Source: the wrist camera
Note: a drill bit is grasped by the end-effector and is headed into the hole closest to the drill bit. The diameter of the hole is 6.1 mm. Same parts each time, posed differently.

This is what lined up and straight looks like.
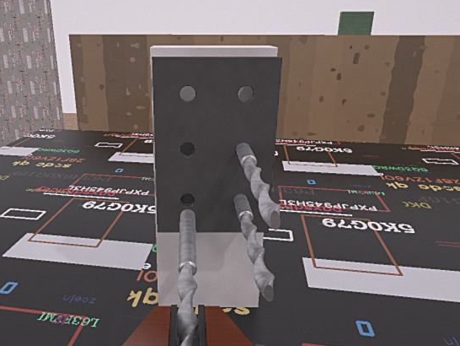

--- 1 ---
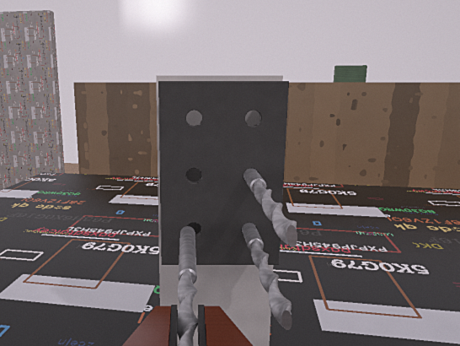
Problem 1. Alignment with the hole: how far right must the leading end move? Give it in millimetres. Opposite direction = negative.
2.5
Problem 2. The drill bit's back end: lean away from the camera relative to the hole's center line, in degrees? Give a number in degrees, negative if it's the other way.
0
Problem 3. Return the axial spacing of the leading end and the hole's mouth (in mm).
3.4 mm

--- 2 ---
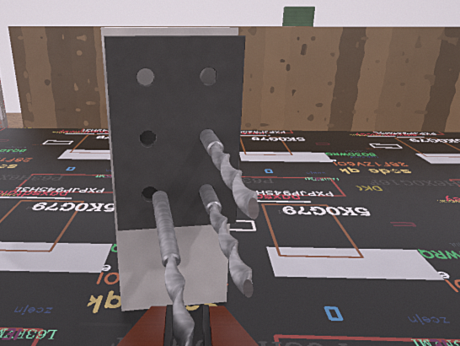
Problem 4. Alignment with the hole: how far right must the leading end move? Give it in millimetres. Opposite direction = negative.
-3.6
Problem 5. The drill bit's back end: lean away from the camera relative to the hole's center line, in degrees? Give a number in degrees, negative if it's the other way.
8
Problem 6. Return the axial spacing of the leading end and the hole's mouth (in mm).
4.8 mm

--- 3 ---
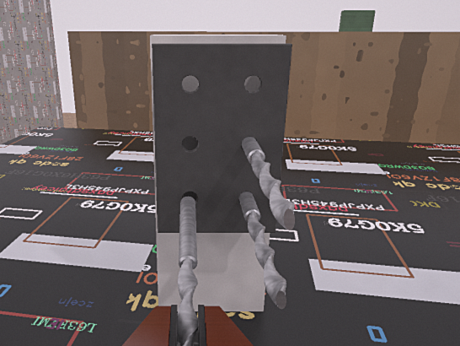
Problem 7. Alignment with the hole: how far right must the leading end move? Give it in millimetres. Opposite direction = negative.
0.8
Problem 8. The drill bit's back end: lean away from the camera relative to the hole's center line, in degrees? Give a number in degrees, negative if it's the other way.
6
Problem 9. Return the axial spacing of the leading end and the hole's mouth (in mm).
4.9 mm

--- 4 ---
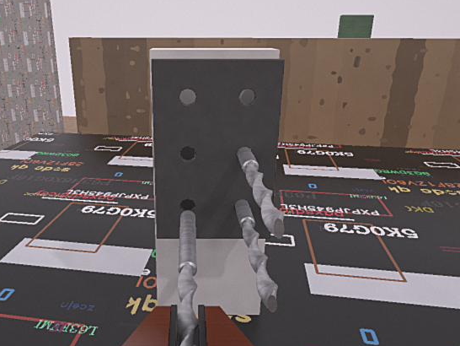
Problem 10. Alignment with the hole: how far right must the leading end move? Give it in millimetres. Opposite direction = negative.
0.0
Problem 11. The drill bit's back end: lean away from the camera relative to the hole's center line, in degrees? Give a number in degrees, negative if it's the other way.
0
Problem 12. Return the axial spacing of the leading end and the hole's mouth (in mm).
9.4 mm

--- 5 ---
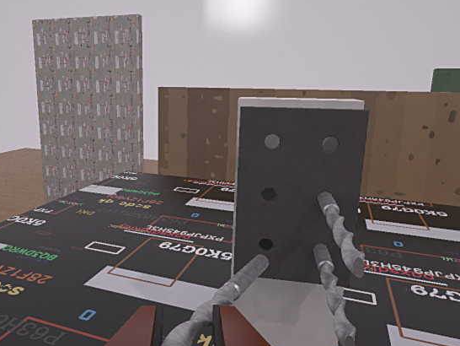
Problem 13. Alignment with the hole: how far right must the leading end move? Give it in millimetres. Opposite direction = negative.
1.5
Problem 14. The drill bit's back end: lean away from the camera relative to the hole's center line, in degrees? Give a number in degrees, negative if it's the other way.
-10
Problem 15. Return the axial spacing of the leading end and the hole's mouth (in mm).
18.1 mm

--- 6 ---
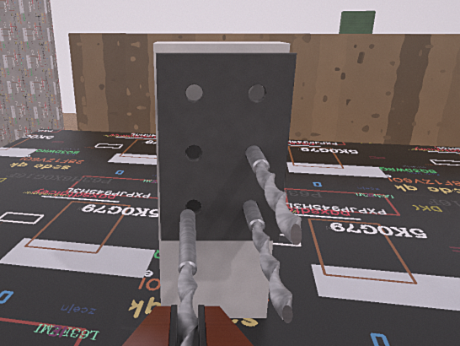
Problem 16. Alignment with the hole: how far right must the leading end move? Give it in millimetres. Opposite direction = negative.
2.4
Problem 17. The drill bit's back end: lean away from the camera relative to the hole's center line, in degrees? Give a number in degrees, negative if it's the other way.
0
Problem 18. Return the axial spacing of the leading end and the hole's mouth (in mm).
3.0 mm

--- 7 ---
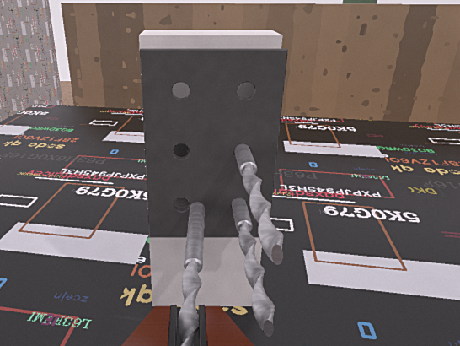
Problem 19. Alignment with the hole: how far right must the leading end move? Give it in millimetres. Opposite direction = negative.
-6.1
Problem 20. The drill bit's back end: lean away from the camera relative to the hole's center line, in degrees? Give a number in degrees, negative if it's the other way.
-1
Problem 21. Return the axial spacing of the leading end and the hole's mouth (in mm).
1.8 mm
